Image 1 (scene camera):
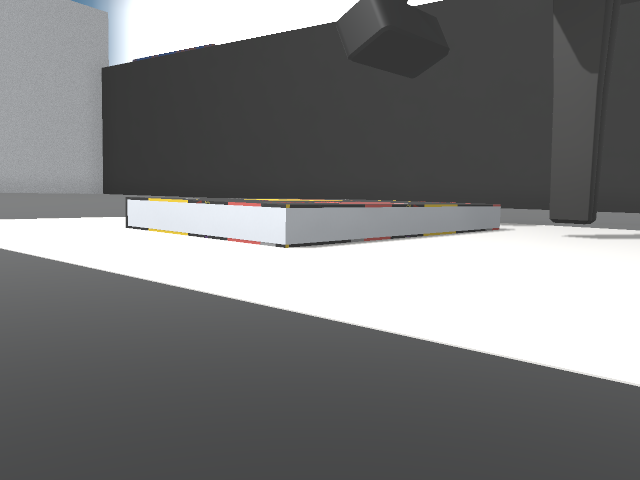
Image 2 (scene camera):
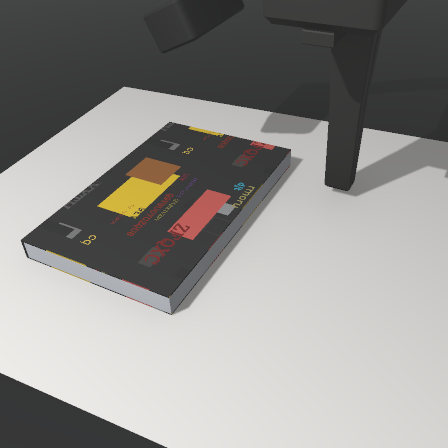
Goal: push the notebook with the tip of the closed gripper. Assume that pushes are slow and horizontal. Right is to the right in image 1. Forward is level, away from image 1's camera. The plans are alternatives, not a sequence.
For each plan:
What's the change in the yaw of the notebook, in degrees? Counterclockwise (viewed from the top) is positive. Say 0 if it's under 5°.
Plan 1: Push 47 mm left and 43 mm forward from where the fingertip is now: 15
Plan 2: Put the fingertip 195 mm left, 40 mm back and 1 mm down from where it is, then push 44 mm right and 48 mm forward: -8
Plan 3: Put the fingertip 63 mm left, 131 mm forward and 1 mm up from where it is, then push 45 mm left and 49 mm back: 10
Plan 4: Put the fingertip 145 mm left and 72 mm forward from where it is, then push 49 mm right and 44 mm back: -11
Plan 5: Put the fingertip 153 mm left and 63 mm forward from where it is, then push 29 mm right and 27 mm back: 0
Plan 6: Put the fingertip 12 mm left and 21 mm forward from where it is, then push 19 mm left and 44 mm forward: 18
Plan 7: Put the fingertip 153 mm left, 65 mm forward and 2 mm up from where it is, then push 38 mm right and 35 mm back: 0
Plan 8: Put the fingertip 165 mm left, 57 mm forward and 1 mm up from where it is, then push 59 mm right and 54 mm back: 11
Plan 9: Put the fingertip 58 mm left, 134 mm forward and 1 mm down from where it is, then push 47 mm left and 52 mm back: 9
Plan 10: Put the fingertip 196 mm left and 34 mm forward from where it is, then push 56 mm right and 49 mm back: 24
